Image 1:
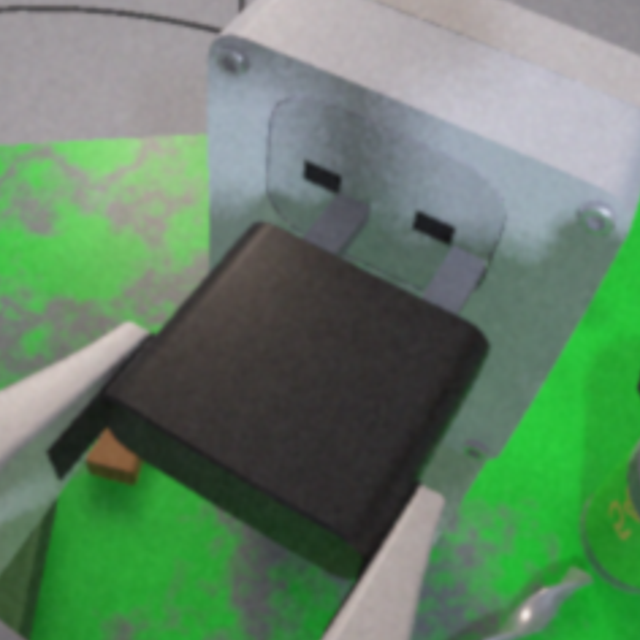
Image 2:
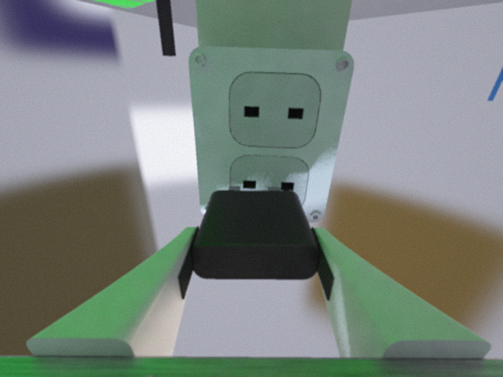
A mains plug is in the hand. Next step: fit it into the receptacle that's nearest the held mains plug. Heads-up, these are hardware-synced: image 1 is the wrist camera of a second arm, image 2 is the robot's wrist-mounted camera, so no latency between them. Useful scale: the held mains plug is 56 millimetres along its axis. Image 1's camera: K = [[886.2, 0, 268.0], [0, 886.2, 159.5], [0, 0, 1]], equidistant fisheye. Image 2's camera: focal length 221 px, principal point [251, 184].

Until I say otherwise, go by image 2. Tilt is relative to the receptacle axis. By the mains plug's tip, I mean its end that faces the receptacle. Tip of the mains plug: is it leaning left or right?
Left.
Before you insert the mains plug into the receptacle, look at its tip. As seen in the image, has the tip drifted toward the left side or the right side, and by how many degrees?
The left side, 2 degrees
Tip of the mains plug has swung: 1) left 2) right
1
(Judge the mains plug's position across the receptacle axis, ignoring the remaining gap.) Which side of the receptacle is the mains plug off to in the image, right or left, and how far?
Left, 8.2 mm
